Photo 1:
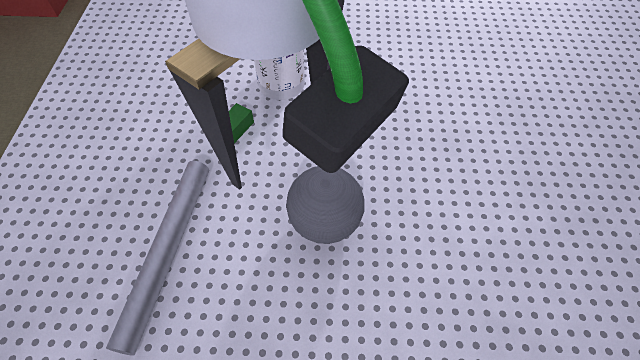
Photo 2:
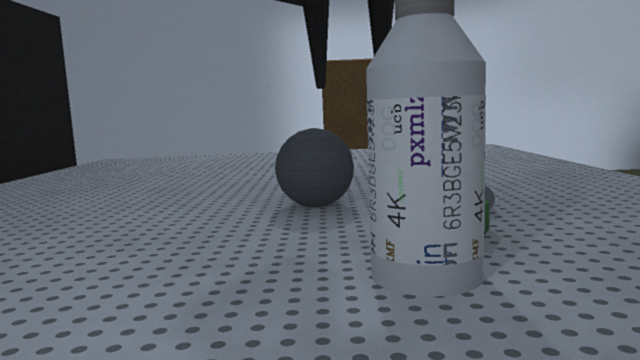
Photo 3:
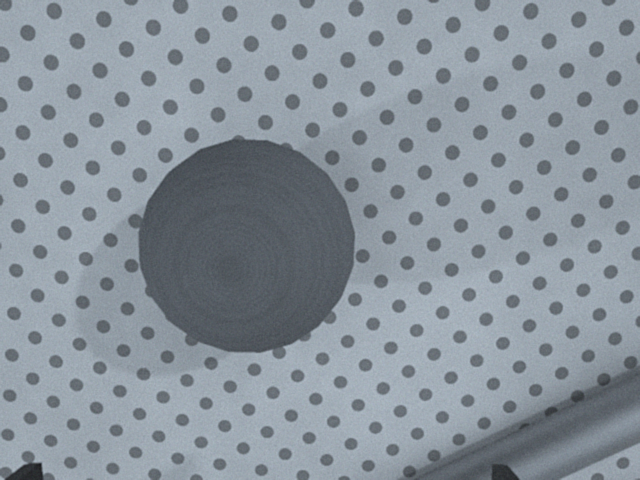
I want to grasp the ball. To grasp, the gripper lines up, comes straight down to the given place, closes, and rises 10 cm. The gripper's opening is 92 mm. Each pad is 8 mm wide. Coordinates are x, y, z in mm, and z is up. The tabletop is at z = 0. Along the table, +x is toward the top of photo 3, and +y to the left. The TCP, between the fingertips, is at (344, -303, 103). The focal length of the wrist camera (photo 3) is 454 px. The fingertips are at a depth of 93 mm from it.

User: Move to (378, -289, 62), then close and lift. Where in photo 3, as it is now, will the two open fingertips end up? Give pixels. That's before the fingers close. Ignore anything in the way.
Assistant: (70, 269) and (397, 271)

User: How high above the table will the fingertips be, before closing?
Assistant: 62 mm

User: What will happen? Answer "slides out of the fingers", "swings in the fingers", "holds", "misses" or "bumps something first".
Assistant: slides out of the fingers

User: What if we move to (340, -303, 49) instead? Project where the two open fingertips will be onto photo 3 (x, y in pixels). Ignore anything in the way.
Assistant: (144, 376) and (428, 377)

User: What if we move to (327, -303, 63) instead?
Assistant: (129, 437) and (437, 438)
